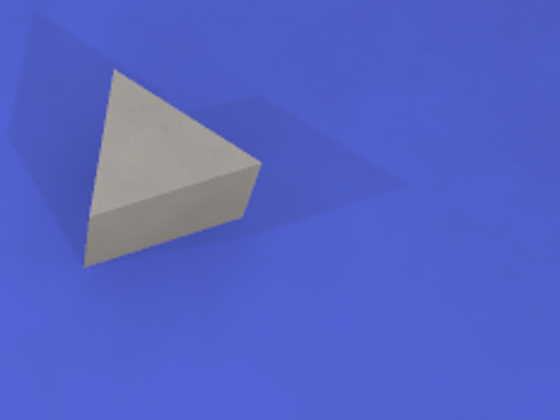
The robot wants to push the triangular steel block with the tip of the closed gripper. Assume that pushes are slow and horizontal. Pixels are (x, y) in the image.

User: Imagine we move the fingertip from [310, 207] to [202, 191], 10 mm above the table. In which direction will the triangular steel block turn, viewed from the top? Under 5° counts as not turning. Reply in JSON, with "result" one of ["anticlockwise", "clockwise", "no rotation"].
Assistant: {"result": "no rotation"}
